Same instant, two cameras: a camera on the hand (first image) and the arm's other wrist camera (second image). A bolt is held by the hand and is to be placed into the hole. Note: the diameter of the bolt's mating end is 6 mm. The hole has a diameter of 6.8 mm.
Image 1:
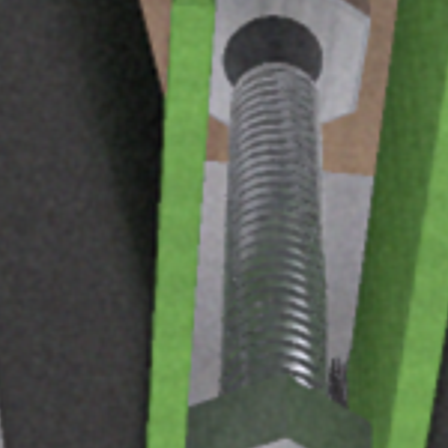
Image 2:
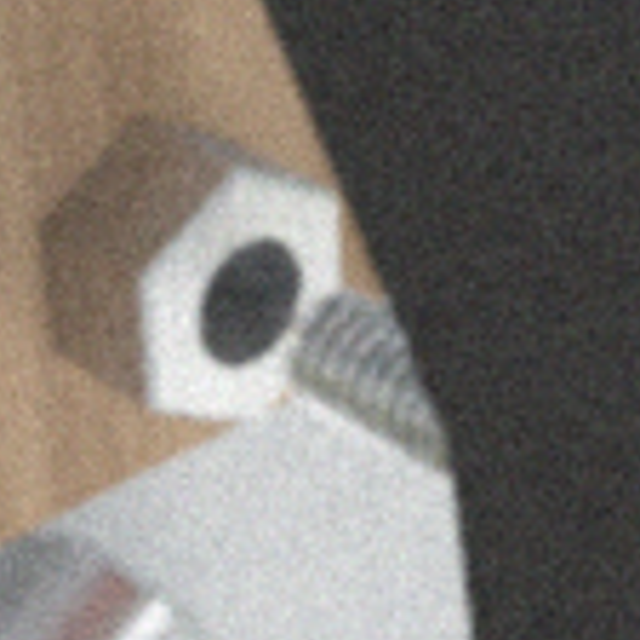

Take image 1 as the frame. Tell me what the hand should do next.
It's lined up and straight, so slide it straight in.
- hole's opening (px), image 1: (272, 60)
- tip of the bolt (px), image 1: (275, 100)
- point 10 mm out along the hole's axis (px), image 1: (272, 138)
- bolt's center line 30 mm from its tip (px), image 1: (274, 390)
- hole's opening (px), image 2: (250, 304)
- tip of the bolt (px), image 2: (326, 344)
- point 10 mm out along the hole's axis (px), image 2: (395, 384)
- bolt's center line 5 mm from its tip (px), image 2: (399, 386)
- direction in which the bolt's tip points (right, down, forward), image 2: [-0.76, -0.44, 0.48]
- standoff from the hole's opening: 5.1 mm
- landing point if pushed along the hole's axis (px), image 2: (253, 303)
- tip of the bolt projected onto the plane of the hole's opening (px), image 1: (275, 61)
